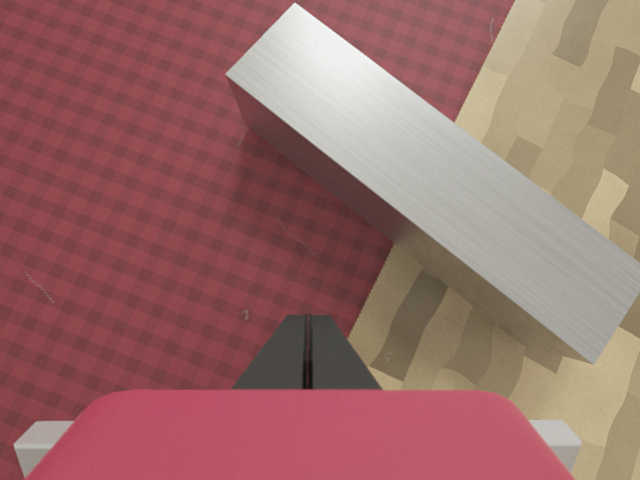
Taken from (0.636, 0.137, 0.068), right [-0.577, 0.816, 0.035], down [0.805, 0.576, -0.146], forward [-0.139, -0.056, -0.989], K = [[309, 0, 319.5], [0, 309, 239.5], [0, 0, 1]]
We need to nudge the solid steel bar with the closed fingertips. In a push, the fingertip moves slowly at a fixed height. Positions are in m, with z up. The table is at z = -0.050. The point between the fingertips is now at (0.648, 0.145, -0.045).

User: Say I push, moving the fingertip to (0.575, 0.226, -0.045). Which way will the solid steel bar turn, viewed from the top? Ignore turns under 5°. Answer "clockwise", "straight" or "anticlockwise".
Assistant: anticlockwise

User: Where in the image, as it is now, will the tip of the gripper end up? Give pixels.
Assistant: (597, 288)

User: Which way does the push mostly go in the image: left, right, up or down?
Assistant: right

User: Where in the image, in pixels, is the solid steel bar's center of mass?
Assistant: (416, 186)

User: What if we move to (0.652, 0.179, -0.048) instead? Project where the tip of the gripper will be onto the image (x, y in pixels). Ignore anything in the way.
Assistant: (376, 390)

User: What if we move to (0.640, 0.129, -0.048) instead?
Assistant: (283, 281)
